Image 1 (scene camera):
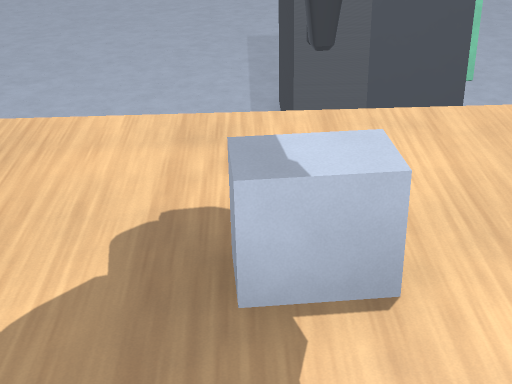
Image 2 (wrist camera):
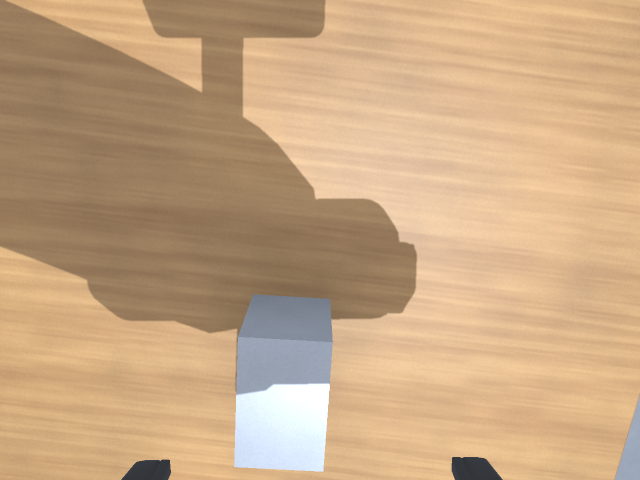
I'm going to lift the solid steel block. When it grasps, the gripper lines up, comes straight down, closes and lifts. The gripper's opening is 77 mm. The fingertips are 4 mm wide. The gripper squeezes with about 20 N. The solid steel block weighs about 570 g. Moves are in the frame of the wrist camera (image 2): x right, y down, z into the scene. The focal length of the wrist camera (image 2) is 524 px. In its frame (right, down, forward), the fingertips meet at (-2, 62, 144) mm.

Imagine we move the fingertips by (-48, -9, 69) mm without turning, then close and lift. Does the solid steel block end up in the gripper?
No
